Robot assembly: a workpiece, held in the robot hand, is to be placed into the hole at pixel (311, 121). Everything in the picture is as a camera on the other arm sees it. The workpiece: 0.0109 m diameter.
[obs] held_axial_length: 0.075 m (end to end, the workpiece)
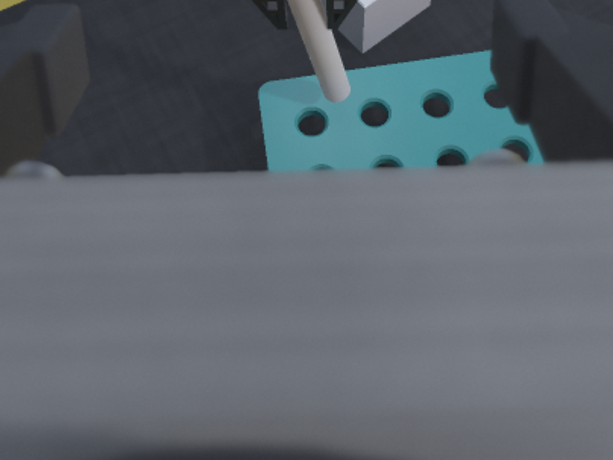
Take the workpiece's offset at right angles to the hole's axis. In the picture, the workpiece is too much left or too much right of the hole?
Too much right

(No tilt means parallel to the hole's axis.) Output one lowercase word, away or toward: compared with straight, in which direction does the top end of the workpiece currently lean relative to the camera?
away

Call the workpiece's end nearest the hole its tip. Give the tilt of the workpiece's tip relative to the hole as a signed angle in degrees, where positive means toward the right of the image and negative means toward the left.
+11°

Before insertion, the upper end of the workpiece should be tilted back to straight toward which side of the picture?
Right

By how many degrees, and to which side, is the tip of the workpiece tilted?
11° to the right

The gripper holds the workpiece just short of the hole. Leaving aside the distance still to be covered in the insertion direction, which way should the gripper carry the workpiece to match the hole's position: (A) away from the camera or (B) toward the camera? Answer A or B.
B

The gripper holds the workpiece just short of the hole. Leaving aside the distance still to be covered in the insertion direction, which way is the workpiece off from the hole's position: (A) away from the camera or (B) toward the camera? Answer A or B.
A
